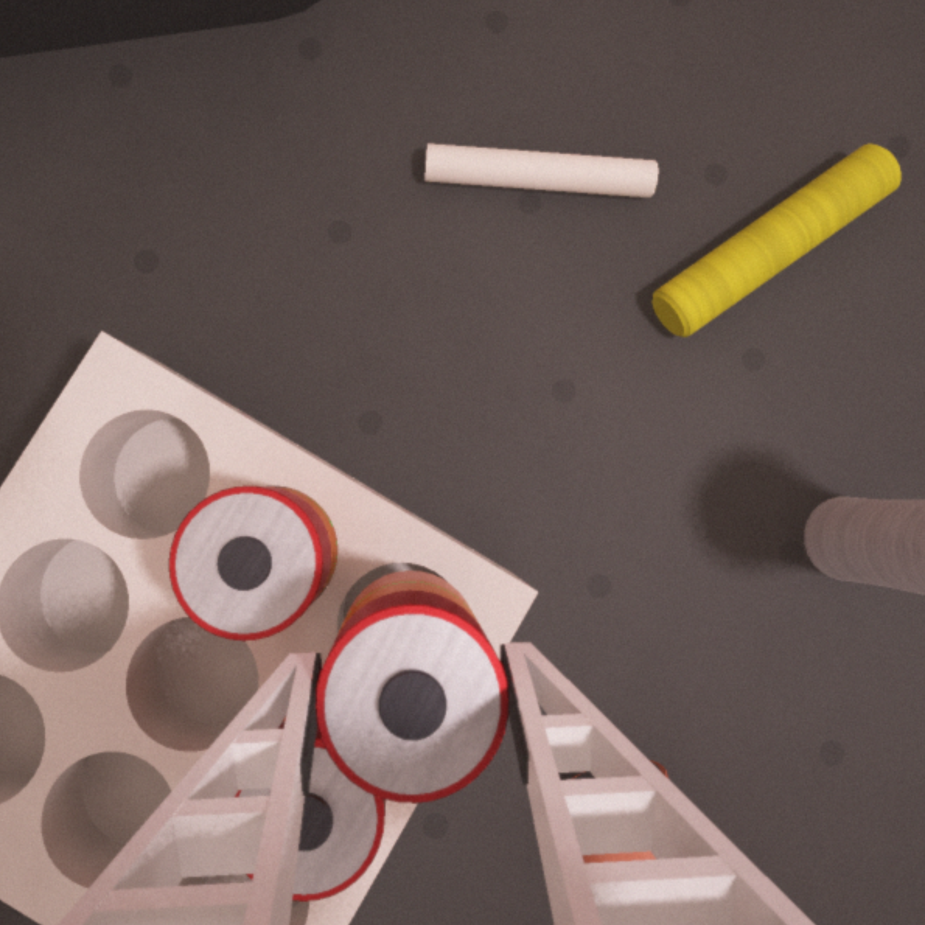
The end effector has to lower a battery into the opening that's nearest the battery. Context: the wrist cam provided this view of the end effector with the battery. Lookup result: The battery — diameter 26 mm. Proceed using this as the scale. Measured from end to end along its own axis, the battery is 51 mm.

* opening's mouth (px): (401, 628)
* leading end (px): (410, 638)
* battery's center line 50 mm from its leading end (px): (412, 703)
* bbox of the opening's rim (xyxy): [336, 562, 466, 694]
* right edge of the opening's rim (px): (466, 628)
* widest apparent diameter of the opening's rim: 133 px
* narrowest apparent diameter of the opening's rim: 129 px
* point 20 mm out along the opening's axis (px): (401, 646)
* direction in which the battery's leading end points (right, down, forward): [-0.03, 0.09, 1.00]
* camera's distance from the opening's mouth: 17.5 cm
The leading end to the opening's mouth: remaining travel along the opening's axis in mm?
Hard to tell from nearly end-on: probably 0 to 15 mm. A look from the side would settle it.
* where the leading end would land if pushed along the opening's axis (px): (409, 631)
